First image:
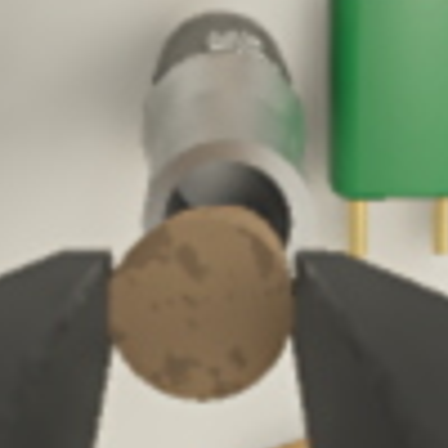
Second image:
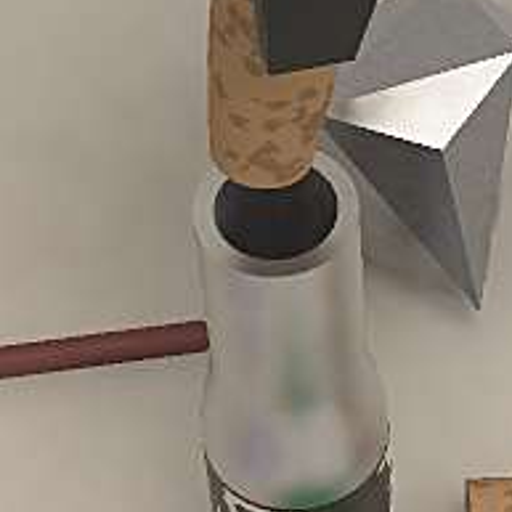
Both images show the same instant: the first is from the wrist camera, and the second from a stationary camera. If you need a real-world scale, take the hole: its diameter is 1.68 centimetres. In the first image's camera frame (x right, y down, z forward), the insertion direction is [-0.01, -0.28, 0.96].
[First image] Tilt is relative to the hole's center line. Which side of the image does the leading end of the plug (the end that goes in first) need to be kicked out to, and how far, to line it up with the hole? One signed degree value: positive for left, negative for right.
4°
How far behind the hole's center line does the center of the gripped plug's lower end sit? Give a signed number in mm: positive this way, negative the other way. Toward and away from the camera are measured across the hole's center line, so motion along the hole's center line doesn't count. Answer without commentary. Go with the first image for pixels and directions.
1.1
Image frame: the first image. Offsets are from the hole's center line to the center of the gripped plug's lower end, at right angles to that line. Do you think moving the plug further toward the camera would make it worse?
No
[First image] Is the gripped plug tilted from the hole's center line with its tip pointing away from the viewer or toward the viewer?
Away
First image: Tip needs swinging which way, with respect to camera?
Toward the camera.
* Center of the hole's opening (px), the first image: (227, 223)
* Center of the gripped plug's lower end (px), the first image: (225, 261)
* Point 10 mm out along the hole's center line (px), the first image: (229, 246)
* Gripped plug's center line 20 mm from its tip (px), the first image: (211, 288)
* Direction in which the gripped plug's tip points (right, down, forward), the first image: [0.07, -0.11, 0.99]
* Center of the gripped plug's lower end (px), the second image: (261, 151)
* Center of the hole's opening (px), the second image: (275, 208)
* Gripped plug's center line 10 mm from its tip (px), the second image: (268, 96)
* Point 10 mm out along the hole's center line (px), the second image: (271, 163)
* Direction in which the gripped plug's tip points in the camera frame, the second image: [-0.15, 0.67, 0.73]
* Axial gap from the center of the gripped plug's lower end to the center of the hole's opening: 12.6 mm
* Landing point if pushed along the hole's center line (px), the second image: (267, 207)
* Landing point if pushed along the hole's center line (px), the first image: (223, 231)
